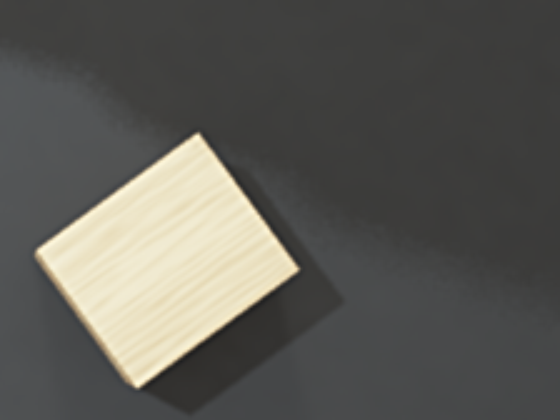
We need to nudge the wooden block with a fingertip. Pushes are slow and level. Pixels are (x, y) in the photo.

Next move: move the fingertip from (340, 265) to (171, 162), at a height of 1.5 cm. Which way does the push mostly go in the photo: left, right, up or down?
left

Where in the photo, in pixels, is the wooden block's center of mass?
(160, 262)

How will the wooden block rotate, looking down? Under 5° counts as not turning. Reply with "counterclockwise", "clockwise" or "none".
counterclockwise
